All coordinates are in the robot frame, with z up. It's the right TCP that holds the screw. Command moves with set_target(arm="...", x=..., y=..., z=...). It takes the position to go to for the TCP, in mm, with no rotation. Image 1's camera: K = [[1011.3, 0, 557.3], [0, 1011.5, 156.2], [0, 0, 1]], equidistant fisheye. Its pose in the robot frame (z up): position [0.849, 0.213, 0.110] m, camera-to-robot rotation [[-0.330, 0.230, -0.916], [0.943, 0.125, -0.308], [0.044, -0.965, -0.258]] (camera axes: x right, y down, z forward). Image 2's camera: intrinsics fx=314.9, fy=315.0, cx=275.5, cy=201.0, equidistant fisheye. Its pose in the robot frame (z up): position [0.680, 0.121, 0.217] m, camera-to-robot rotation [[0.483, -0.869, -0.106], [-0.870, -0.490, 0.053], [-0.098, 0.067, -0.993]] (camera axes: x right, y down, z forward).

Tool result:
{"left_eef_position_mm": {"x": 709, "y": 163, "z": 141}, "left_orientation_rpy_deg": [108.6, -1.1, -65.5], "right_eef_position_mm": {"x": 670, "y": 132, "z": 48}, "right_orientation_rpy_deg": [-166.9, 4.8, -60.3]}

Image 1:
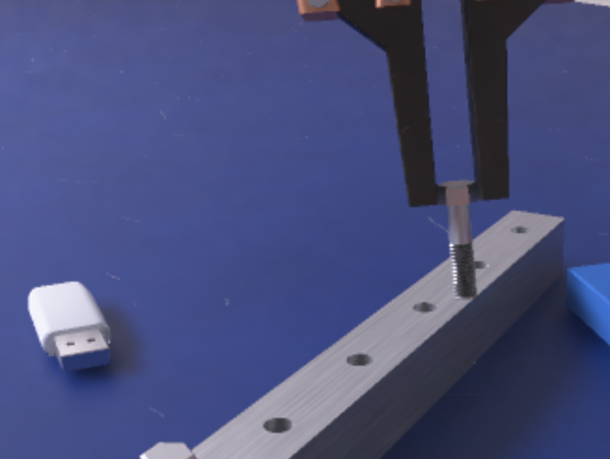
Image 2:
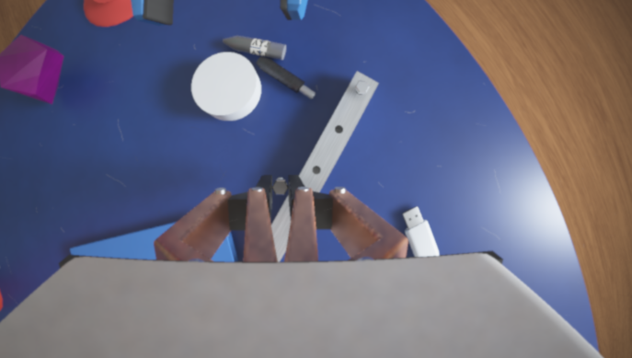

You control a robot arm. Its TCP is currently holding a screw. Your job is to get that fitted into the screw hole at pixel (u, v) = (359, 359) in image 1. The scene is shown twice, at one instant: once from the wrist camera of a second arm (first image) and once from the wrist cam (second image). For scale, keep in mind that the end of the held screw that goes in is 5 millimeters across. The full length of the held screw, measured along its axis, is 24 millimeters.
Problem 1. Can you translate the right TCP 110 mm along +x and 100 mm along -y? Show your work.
Now at {"x": 670, "y": 132, "z": 48}
Move by {"x": 110, "y": -100, "z": 0}
x: 670 + 110 = 780
y: 132 - 100 = 32
z: 48 + 0 = 48
=> set_target(arm="right", x=780, y=32, z=48)
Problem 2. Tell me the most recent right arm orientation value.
[-166.9, 4.8, -60.3]
